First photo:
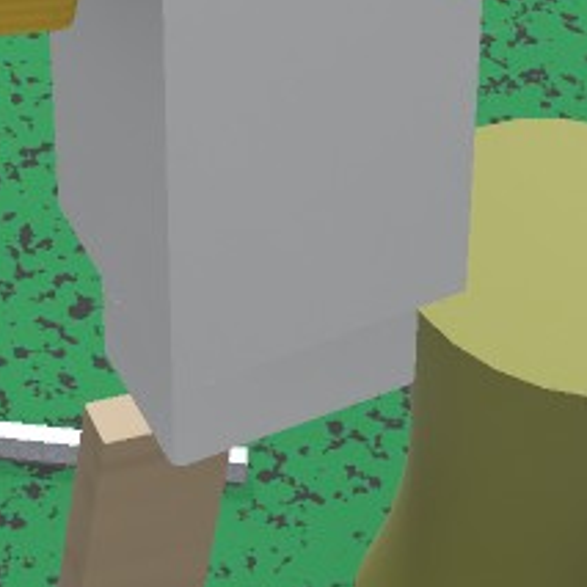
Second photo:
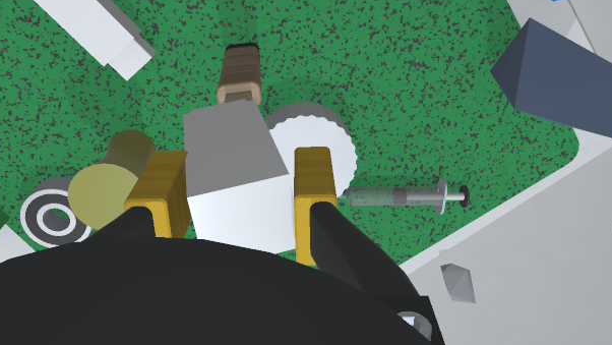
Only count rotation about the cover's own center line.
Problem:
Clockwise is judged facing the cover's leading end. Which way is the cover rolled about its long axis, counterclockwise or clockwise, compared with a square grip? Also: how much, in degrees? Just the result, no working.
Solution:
Clockwise, 6.8 degrees
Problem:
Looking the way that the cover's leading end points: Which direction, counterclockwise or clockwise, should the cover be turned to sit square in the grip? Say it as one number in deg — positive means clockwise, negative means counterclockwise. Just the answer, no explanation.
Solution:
6.8
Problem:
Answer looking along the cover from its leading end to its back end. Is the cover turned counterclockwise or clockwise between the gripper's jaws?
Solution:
Clockwise
